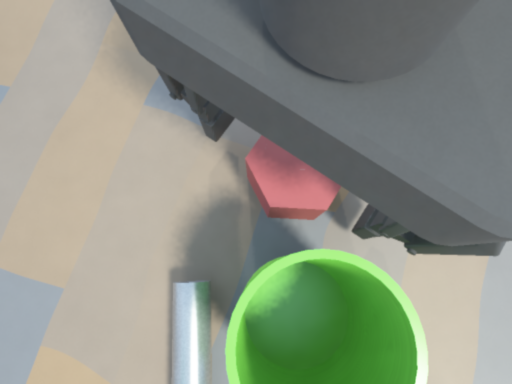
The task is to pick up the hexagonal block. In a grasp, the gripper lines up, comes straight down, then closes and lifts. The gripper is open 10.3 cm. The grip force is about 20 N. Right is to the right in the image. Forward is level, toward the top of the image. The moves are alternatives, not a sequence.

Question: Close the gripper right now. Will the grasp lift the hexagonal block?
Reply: Yes.

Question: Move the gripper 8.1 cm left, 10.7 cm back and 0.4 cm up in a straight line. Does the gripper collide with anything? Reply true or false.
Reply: true

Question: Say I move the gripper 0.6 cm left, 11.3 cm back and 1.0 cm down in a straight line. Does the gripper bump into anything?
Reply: Yes

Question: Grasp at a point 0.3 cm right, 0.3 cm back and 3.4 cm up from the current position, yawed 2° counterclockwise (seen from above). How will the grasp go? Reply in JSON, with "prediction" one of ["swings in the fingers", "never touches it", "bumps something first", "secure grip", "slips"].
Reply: {"prediction": "never touches it"}

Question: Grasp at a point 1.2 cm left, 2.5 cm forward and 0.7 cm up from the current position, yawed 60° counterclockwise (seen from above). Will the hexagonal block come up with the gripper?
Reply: No.

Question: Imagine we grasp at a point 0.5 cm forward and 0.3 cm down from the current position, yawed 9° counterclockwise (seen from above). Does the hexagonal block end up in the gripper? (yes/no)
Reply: yes

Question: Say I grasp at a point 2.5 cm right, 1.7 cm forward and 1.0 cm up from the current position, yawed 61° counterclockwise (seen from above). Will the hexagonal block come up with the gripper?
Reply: No

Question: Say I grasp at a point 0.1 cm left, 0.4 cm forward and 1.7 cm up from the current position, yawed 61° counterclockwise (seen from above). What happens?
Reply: It's held firmly, and lifts cleanly.
